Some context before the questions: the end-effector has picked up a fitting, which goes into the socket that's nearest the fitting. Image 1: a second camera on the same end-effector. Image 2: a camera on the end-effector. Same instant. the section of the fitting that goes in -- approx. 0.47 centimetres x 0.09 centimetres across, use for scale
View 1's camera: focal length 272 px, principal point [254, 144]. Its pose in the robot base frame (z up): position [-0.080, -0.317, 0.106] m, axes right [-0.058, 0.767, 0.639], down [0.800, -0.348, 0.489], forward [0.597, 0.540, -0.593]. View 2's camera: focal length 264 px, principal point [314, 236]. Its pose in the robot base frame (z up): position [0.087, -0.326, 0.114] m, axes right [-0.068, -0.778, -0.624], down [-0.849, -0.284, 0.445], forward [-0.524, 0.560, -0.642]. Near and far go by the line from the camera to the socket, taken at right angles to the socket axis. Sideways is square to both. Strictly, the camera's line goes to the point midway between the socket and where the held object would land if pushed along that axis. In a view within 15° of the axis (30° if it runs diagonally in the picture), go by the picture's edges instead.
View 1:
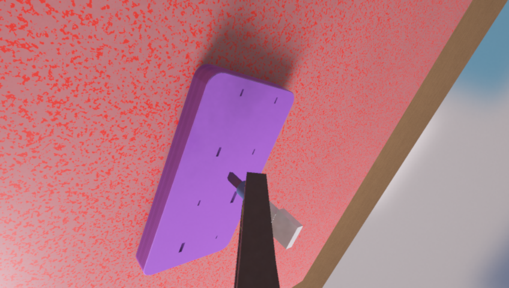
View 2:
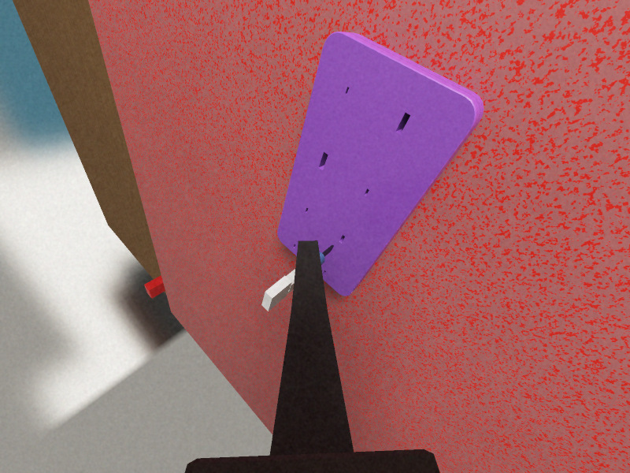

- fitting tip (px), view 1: [228, 174]
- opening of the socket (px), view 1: [218, 151]
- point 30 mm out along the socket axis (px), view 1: [255, 185]
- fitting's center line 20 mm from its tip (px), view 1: [254, 199]
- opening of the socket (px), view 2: [342, 239]
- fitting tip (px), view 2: [332, 247]
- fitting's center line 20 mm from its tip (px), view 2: [306, 268]
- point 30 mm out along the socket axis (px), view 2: [307, 267]
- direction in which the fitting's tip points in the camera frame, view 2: [0.62, -0.45, 0.64]
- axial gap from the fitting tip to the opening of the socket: 14 mm
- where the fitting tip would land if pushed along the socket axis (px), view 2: [347, 235]
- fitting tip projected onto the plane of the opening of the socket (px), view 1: [213, 160]
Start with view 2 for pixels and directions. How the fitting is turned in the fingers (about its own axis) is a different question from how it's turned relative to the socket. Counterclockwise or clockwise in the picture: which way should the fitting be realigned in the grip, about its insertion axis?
counterclockwise
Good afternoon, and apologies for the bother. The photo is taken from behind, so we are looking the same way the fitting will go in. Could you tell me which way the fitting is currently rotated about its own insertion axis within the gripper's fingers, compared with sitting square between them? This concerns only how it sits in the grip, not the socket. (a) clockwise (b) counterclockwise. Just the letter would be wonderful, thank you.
a
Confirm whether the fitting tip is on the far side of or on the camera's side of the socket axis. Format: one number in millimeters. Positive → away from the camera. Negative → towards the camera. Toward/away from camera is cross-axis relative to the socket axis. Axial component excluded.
-5
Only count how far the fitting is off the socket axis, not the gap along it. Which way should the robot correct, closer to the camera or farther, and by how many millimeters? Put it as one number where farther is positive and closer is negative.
+5 mm
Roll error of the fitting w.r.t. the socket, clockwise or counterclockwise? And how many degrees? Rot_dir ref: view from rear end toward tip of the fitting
Unclear from this view: probably between 15° clockwise and 13° counterclockwise. I'd look again from closer, or from another side.
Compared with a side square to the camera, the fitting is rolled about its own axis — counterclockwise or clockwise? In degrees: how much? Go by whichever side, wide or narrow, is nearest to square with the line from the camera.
Unclear from this view: somewhere between 3° counterclockwise and 42° counterclockwise. I'd look again from closer, or from another side.
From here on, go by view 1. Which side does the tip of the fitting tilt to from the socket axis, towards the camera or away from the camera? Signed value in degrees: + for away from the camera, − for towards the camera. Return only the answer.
0
